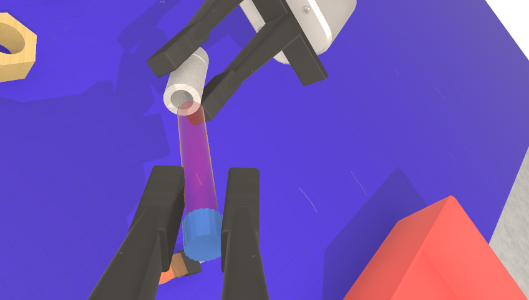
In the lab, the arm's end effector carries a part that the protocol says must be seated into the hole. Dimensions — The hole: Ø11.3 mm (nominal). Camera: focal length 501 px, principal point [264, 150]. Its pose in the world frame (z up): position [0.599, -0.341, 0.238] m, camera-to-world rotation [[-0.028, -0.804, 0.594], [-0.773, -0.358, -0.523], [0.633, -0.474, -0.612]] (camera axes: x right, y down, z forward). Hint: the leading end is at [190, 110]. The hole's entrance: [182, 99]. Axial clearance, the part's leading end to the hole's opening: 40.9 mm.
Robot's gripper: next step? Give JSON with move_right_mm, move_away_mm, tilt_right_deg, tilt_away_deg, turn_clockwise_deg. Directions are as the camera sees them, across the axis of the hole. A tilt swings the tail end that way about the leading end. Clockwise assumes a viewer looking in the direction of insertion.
{"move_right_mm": -4.6, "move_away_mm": 22.2, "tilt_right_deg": -12, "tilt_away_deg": -2, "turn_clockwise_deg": 0}
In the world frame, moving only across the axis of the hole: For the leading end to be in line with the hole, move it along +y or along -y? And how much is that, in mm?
3.6 mm -y
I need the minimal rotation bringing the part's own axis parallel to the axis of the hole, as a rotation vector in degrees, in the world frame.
[-3, -2, -11]
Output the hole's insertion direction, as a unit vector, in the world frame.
[0.96, -0.21, -0.20]
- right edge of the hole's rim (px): [193, 102]
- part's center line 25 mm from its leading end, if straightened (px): [181, 147]
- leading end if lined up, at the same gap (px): [169, 149]
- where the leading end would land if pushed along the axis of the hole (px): [201, 63]
